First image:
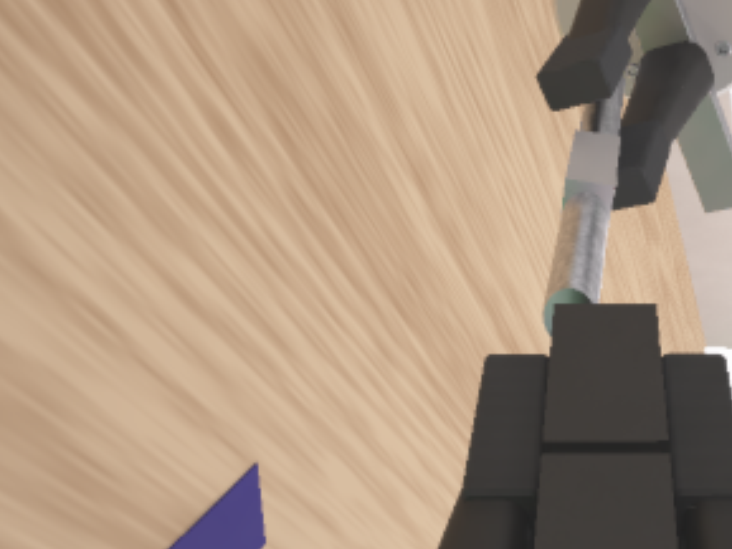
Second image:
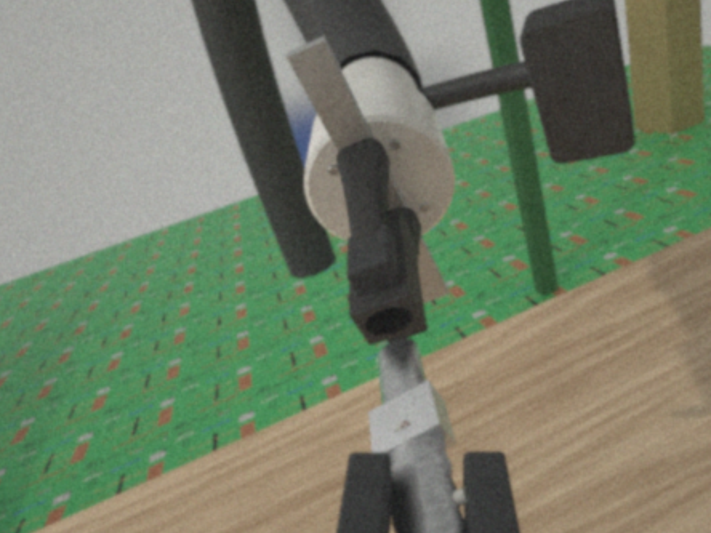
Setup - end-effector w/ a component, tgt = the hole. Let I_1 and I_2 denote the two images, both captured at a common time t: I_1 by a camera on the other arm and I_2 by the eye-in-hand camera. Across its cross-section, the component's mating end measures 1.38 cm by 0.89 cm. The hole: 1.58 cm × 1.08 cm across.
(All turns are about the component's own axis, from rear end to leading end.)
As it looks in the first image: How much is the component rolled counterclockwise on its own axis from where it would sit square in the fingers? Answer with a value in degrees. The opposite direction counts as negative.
-29
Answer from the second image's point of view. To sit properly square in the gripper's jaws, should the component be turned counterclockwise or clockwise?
Clockwise
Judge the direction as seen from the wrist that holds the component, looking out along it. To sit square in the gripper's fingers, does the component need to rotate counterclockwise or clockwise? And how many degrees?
29° clockwise
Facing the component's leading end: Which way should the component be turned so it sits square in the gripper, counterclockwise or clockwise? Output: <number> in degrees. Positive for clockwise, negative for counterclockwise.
-29
